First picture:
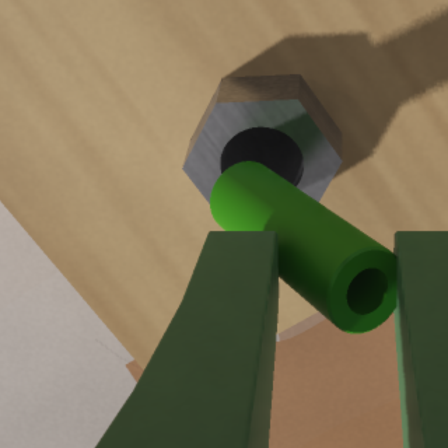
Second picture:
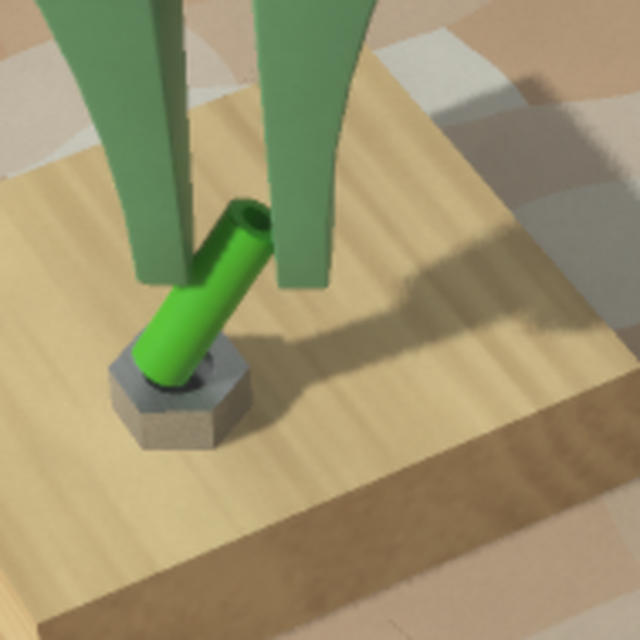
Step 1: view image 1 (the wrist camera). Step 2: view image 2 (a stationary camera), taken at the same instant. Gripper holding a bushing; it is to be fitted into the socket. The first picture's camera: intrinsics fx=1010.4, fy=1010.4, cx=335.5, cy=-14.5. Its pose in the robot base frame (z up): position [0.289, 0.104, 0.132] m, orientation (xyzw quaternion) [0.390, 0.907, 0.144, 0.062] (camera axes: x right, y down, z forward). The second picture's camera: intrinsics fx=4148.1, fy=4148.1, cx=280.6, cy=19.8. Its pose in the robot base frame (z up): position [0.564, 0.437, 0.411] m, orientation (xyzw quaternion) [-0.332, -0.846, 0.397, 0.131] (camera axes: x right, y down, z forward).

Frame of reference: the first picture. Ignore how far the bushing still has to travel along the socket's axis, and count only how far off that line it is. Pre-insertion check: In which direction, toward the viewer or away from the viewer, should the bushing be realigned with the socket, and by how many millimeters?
Toward the viewer, 2.6 mm
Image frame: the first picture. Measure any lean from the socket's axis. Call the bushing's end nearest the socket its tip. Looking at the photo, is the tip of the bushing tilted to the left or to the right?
To the left.
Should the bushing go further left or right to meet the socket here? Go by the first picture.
right
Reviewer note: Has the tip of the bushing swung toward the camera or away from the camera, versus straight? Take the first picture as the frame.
The tip has swung 14° away from the camera.
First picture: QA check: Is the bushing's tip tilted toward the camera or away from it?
The tip is tilted 14° away from the camera.
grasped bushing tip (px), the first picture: (243, 196)
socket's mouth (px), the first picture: (262, 164)
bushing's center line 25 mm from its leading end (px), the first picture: (359, 285)
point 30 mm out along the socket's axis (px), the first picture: (237, 331)
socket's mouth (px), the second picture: (178, 367)
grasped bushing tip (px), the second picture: (160, 362)
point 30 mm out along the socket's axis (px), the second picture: (164, 198)
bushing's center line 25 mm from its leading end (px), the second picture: (252, 227)
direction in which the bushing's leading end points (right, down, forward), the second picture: [-0.47, 0.72, 0.51]
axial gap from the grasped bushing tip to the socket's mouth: 3.1 mm
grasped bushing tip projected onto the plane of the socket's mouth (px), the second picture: (162, 379)
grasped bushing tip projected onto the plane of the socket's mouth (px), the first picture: (246, 183)
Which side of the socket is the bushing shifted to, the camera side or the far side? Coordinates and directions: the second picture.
The camera side, 2.0 mm.
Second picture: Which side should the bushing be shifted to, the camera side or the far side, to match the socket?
The far side, 2.0 mm.
